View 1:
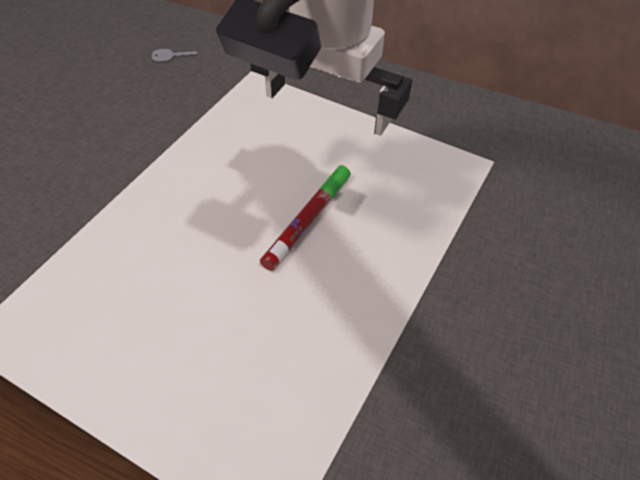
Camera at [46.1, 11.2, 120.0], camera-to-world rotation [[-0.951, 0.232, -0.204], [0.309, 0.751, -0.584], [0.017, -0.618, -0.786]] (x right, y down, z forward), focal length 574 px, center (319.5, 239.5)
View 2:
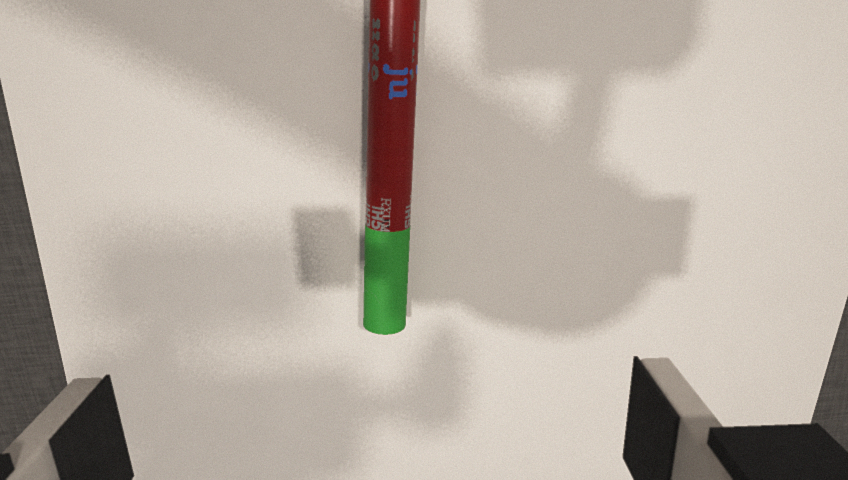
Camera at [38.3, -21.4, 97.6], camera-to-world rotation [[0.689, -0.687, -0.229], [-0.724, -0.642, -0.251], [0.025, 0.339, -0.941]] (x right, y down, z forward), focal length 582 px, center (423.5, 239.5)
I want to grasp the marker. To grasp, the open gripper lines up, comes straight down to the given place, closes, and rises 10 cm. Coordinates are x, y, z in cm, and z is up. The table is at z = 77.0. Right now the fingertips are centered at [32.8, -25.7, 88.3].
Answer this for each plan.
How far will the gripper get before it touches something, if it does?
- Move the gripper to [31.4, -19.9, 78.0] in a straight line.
About 11.3 cm
